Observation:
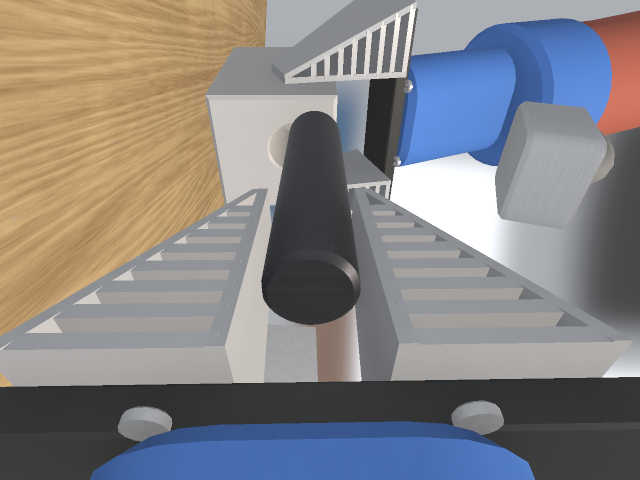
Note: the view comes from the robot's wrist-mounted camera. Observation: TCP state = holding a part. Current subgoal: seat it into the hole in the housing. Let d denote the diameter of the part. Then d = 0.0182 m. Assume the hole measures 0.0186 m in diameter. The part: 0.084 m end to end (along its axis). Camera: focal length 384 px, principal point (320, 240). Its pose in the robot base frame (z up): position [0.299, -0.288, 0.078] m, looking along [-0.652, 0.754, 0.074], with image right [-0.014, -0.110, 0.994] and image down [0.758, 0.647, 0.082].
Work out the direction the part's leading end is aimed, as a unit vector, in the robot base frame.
[-0.97, 0.26, 0.01]
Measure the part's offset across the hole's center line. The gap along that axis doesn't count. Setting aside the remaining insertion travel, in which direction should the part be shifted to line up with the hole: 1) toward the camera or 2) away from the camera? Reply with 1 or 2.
2
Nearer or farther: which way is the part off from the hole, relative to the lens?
Nearer
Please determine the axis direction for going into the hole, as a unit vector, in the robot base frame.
[-0.98, 0.18, -0.02]
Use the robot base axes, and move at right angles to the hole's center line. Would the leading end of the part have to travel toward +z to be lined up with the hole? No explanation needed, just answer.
no
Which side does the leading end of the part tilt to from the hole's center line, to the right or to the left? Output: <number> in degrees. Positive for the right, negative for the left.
+1
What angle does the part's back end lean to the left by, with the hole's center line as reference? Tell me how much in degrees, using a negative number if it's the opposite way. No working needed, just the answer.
+1
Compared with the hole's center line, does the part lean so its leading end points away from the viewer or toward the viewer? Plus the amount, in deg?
5 degrees away
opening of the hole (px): (294, 149)
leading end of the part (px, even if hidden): (314, 135)
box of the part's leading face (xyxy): [293, 113, 336, 155]
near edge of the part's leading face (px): (315, 113)
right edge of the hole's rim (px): (319, 150)
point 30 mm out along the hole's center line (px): (291, 193)
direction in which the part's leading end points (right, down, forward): [0.00, -0.56, 0.83]
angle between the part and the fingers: 5 degrees
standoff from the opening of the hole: 1 mm
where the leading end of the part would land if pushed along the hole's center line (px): (314, 134)
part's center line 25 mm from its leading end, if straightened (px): (315, 169)
